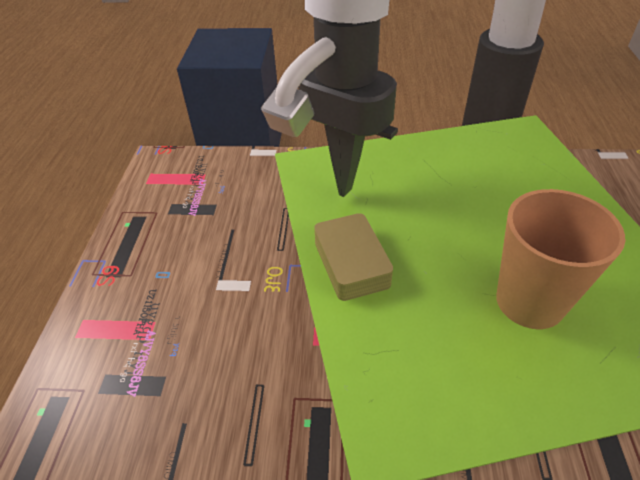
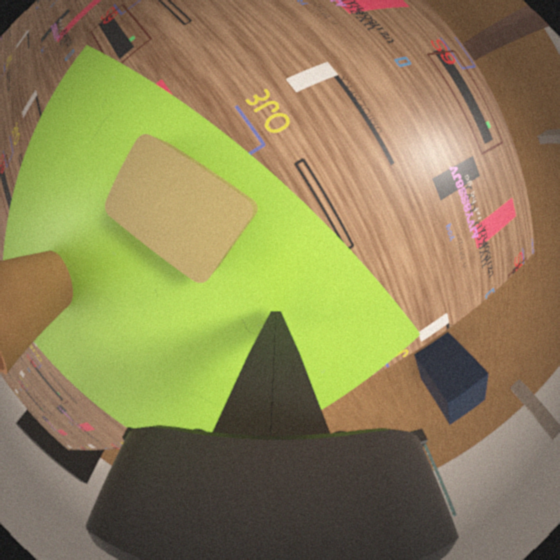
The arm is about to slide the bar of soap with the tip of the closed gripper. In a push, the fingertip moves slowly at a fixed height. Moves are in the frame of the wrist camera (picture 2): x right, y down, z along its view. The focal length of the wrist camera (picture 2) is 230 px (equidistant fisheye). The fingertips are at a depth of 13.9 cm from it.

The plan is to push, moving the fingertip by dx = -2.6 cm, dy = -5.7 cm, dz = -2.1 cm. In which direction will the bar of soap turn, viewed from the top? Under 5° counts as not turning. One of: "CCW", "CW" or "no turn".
CCW
